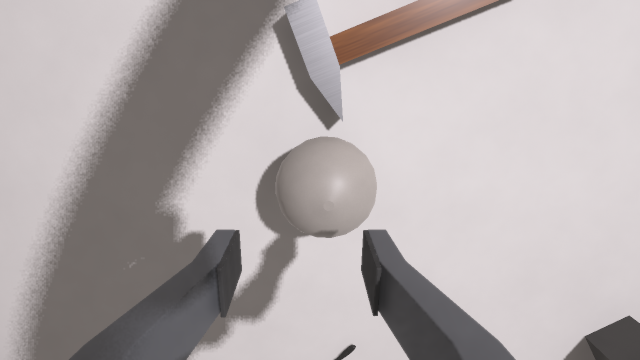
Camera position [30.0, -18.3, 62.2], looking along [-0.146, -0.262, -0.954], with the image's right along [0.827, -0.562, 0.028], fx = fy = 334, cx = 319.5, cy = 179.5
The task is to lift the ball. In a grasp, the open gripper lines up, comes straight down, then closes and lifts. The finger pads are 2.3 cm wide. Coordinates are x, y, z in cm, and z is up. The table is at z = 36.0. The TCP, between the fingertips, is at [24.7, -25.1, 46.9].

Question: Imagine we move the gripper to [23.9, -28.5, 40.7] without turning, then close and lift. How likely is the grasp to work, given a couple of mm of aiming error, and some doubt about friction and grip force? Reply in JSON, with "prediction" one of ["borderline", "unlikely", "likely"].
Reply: {"prediction": "unlikely"}
